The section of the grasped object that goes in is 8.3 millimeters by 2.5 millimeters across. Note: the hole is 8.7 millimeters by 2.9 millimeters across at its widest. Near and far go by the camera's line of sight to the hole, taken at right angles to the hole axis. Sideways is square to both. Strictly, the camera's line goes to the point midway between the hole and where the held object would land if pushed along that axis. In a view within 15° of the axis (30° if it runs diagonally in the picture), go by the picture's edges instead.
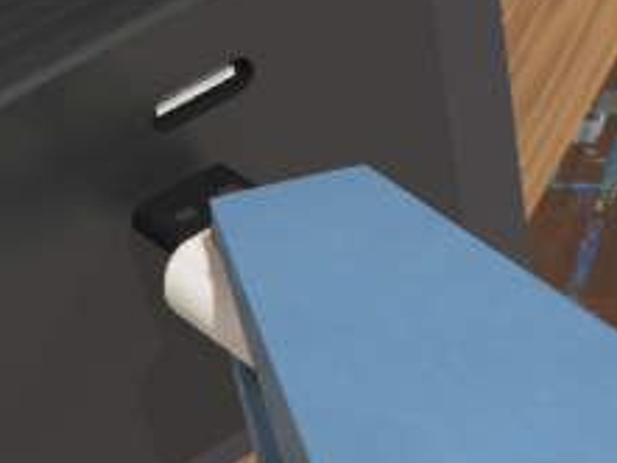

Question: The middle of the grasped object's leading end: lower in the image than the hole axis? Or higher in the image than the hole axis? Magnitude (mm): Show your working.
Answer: Tip at (178, 196), hole at (203, 95)
Gap along the axis ≈ 1.2 mm
Pushed straight in, it lands at (166, 189)
Its miss has a component of 99.2 px toward the bottom of the picture
Scale that way ≈ 14.4 px/mm
Offset = 99.2 / 14.4 = 6.9 mm
So: Lower, 6.9 mm
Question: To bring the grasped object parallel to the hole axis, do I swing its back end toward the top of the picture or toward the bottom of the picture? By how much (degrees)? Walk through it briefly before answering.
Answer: Tip at (178, 196)
10 mm back along its center line: (280, 262)
If it were straight, that would be at (280, 262)
The difference has a component of 0.0 px toward the top of the picture
At about 15.47 px/mm, that's 0.0 / 15.47 = 0.0 mm
Its back end leans asin(0.0 / 10) = 0° that way
So: 0°
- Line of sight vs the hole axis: 47°
